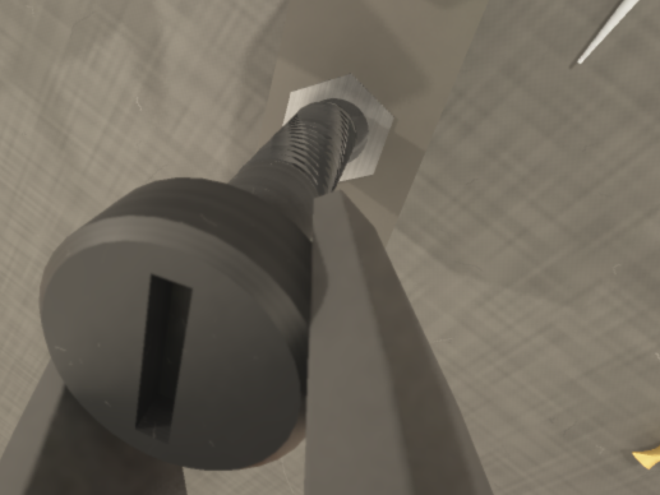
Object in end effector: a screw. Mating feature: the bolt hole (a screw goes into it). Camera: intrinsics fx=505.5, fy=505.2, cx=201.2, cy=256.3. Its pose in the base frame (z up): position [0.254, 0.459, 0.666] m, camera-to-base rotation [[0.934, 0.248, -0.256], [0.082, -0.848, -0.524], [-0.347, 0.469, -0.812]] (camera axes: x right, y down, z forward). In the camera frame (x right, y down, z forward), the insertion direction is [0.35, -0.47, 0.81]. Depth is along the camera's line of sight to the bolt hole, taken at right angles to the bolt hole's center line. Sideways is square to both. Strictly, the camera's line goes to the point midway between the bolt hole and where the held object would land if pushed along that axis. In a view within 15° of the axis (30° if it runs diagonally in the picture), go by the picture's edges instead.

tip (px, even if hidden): (321, 135)
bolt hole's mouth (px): (332, 133)
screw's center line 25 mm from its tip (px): (302, 162)
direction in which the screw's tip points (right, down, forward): [0.38, -0.46, 0.80]
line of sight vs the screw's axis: 18.0°
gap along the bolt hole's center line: 7 mm
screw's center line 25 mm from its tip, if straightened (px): (305, 163)
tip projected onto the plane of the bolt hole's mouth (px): (325, 129)

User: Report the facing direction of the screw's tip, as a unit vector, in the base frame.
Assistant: [0.03, 0.00, -1.00]

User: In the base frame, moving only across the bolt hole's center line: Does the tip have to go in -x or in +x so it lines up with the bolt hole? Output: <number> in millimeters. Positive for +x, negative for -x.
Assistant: 2

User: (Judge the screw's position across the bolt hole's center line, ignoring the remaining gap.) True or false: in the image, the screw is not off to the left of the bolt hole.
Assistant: False

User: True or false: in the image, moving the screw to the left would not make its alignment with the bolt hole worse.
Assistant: False

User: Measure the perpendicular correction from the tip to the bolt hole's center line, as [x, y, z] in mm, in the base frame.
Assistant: [2.4, -0.9, 0.0]

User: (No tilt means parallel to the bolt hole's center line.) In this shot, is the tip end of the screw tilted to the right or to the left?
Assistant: It's tilted to the right.

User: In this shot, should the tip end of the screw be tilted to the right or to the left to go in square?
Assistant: It should be tilted to the left.
